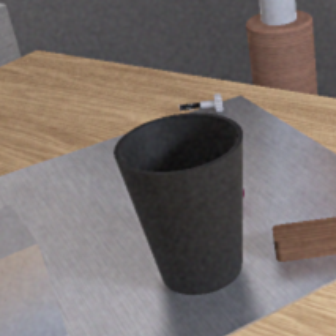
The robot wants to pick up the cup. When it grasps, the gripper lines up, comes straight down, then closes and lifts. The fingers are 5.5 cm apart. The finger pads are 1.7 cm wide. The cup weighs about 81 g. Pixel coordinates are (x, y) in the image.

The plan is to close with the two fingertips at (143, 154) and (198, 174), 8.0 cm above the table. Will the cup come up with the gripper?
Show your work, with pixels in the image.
Way in: clear.
The fingers overlap it by 2.5 cm from their tips.
Width at the pads: 0.7 cm
Once gripped, the pads press on it about 5° from head-on.
Weight: about 81 g
Center of mass: (191, 211), 3.8 cm horizontally from the middle of where it's gripped
The pads can hold that.
Answer: Yes.
